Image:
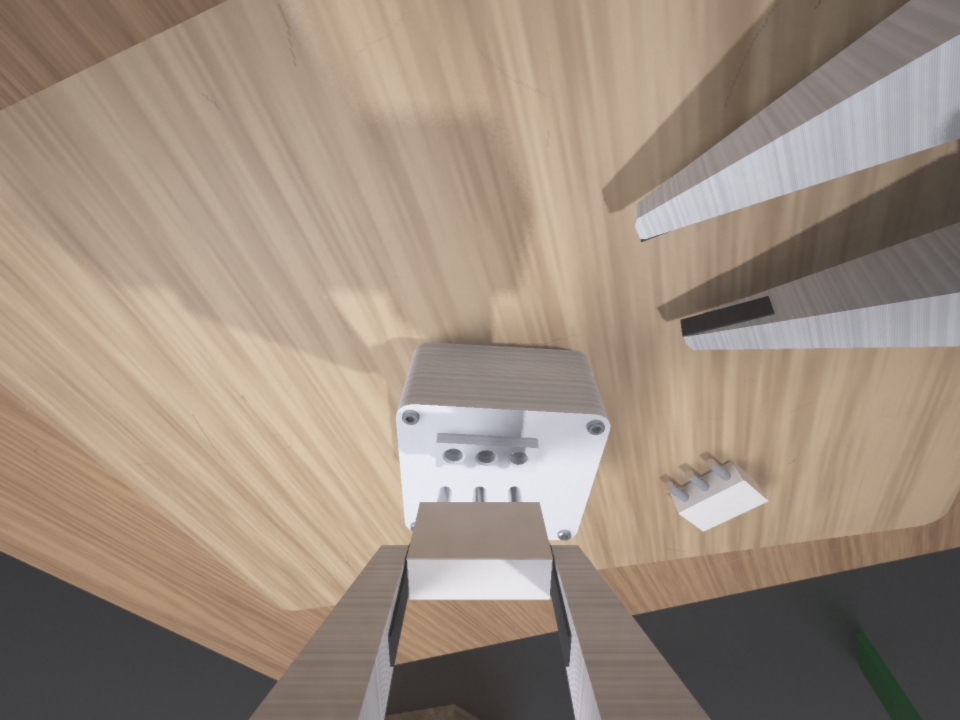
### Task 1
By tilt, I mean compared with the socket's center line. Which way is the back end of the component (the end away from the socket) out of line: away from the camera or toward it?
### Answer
Toward it
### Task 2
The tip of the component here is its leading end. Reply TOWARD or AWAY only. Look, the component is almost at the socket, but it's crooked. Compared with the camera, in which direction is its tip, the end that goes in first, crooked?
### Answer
AWAY
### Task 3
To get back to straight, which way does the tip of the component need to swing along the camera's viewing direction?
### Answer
Toward the camera
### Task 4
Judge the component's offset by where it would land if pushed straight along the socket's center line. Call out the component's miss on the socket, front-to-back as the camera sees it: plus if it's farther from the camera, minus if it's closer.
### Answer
+4 mm
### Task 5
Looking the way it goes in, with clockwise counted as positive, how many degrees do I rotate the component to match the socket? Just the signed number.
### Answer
+3
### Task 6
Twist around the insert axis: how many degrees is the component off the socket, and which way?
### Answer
3°, counterclockwise
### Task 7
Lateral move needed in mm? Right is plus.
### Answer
2 mm
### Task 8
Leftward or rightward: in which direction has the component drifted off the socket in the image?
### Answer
Leftward
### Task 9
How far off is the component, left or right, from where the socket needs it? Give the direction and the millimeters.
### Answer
2 mm left
